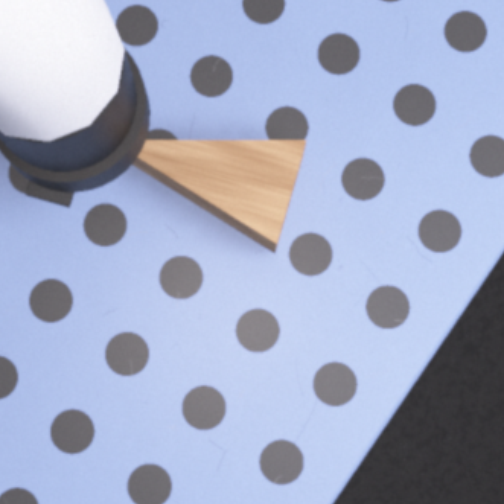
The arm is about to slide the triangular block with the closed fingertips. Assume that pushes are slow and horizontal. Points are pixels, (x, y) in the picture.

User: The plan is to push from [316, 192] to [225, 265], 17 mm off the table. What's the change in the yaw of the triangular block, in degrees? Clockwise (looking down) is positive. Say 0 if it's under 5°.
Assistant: 27
